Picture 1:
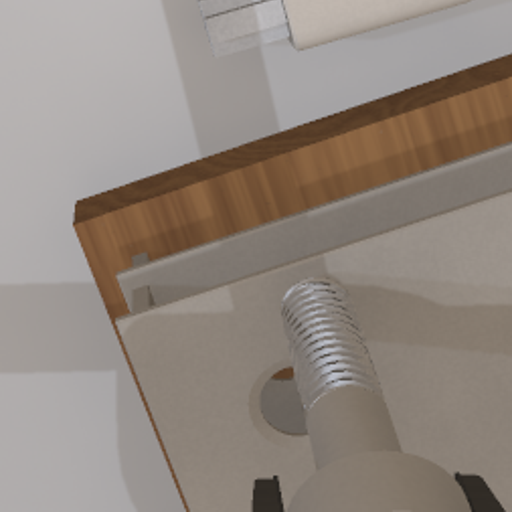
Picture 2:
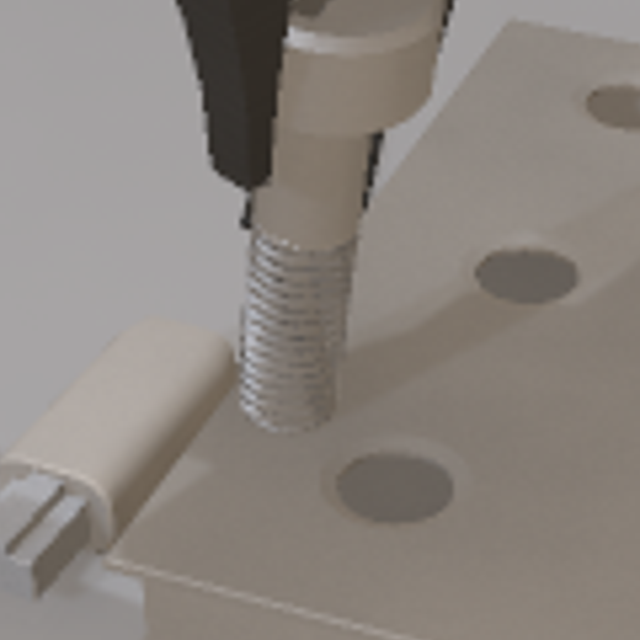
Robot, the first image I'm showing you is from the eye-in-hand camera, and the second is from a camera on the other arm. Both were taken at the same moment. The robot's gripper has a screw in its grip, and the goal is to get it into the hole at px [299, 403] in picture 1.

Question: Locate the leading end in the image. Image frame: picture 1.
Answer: (315, 305)
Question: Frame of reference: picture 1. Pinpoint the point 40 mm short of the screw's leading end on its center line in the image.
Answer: (367, 491)
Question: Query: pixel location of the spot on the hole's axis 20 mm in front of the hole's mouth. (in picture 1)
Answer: (321, 478)
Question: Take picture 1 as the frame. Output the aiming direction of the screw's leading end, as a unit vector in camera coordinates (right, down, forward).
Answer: [0.02, -0.35, 0.94]
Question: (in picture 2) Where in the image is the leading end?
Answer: (286, 401)
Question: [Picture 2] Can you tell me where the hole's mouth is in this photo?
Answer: (395, 480)
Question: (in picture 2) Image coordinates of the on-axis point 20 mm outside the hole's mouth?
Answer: (398, 332)
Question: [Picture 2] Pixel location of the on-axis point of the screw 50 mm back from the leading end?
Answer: (326, 28)
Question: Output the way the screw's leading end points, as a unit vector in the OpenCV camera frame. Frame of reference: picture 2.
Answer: [-0.13, 0.66, 0.74]
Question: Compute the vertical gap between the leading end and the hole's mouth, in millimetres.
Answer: 1 mm
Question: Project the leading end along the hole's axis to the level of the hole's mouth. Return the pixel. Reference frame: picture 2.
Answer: (286, 407)
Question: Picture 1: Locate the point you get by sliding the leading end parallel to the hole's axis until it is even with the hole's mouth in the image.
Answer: (314, 303)
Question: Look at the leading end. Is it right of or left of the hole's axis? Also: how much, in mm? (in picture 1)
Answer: right, 8 mm
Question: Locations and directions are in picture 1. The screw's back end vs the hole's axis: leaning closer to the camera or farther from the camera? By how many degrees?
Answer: farther, 8°
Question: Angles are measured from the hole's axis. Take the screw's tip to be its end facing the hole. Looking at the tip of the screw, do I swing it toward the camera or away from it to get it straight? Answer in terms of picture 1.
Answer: Away
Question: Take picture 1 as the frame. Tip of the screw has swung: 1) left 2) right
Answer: 2
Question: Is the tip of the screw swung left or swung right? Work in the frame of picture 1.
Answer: It's swung right.
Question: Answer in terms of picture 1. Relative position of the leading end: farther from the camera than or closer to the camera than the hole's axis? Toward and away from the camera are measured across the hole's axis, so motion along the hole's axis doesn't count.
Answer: closer
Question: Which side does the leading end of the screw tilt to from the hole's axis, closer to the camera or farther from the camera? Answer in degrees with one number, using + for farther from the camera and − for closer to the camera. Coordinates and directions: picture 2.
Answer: 6
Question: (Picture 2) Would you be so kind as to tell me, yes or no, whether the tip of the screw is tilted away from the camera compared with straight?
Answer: Yes
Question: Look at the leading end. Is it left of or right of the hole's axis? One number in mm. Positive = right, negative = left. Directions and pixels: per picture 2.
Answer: -12
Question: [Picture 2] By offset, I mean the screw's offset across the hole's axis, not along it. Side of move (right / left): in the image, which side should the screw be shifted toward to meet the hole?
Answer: Right
